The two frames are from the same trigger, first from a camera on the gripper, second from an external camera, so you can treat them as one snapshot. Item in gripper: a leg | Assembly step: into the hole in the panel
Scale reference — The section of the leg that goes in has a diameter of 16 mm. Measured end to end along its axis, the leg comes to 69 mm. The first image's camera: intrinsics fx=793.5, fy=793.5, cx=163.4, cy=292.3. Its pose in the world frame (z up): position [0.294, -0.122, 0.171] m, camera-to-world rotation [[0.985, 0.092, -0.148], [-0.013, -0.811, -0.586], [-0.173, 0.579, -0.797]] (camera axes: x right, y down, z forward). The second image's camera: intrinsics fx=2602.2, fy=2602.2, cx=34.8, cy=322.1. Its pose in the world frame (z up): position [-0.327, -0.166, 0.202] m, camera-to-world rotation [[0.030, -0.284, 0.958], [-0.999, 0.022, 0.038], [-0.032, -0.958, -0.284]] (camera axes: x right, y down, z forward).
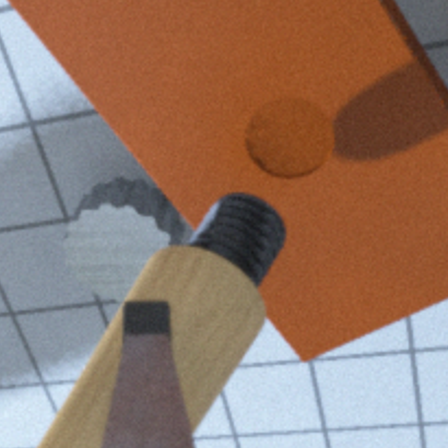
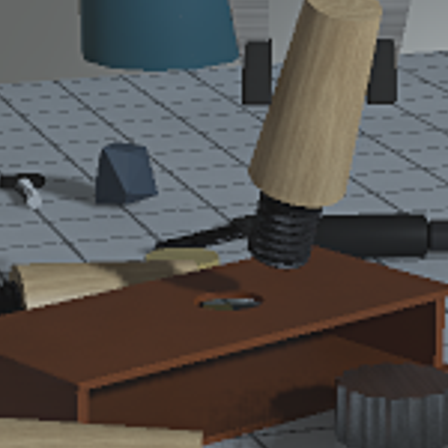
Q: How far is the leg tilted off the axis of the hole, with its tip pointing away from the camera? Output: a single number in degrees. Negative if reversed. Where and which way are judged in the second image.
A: 17

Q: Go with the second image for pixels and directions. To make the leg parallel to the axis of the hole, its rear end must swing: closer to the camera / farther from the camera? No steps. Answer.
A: Farther

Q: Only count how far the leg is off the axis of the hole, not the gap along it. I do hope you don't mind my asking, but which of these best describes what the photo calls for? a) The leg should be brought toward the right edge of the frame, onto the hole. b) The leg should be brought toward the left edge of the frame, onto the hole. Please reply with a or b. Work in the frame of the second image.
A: b

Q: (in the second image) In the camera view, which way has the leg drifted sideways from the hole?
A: To the right

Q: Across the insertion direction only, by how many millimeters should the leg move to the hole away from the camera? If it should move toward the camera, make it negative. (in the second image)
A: +5 mm

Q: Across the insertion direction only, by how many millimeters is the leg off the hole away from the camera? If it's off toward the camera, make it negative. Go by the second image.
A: -5 mm

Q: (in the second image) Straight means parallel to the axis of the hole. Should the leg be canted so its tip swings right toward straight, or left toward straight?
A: Right

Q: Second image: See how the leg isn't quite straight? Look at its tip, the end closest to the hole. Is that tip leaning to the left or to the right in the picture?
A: Left
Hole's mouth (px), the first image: [289, 139]
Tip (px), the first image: [250, 222]
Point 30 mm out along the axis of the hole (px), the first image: [280, 214]
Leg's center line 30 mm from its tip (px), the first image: [182, 331]
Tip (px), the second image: [277, 252]
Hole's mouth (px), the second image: [228, 300]
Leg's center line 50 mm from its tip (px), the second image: [324, 75]
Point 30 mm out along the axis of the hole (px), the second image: [227, 182]
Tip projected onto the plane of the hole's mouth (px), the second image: [277, 306]
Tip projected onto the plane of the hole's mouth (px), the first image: [255, 189]
